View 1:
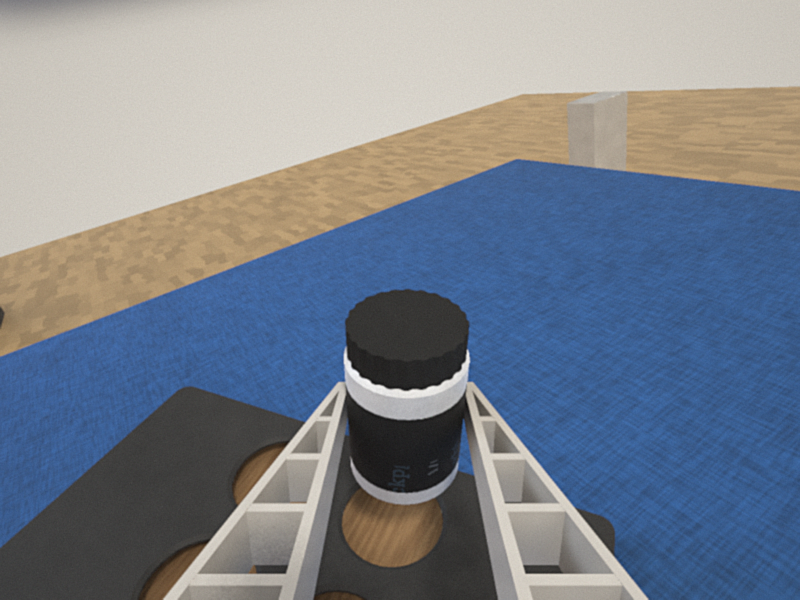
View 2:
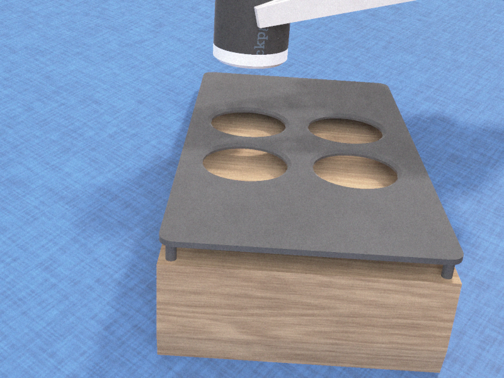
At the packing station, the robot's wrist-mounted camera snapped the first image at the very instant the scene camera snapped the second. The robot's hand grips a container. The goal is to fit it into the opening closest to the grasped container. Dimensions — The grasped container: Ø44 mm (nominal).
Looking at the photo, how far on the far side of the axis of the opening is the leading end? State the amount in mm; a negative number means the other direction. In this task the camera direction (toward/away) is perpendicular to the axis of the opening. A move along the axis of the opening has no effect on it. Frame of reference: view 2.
4.8
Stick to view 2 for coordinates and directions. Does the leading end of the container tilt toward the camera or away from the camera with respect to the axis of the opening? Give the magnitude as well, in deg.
0 deg
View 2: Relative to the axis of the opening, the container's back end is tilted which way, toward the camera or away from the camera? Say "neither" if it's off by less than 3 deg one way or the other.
neither
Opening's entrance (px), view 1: (392, 515)
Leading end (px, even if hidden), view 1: (404, 460)
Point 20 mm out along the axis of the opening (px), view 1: (392, 487)
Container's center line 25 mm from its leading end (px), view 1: (405, 417)
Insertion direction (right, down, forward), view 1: [-0.01, 0.84, 0.54]
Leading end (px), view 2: (249, 58)
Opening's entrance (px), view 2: (248, 121)
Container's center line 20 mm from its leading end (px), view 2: (252, 25)
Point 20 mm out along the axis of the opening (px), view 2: (250, 89)
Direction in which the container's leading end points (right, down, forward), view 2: [-0.06, 0.90, 0.44]
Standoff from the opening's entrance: 37.7 mm
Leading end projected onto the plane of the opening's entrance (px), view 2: (246, 118)
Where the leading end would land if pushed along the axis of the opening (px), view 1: (403, 516)
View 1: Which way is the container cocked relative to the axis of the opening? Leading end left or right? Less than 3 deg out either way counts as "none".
none
